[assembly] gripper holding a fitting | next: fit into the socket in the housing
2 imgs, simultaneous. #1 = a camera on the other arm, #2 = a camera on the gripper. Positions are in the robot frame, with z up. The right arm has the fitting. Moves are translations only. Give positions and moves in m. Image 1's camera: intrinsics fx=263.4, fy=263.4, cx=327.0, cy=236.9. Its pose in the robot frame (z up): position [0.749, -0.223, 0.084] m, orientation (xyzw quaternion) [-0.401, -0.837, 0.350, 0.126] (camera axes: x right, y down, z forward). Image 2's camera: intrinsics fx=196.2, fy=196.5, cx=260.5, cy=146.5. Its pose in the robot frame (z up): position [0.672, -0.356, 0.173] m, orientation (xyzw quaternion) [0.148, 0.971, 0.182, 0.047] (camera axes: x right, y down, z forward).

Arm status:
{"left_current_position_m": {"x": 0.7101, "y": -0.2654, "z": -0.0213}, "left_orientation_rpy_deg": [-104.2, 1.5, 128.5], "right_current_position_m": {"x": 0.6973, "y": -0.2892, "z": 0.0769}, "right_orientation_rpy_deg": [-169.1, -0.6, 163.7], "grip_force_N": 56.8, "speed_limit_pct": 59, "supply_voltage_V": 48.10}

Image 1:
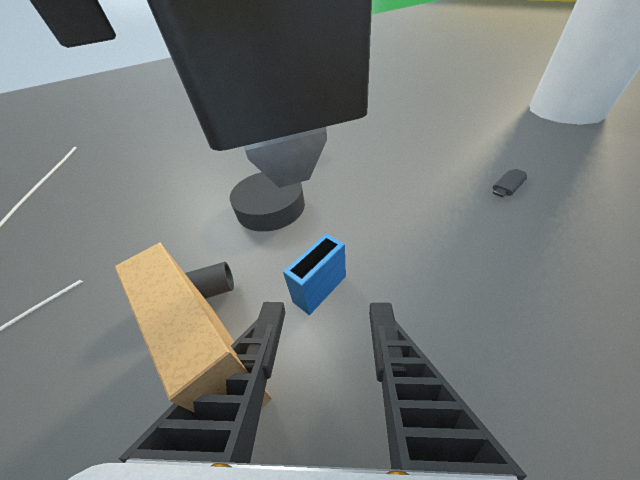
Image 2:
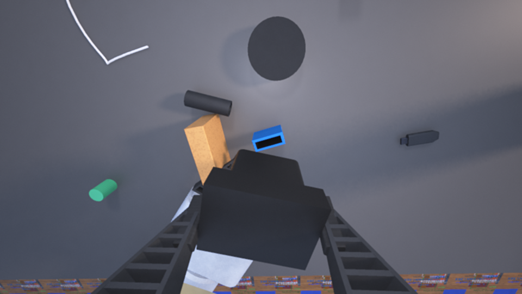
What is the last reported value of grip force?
56.8 N
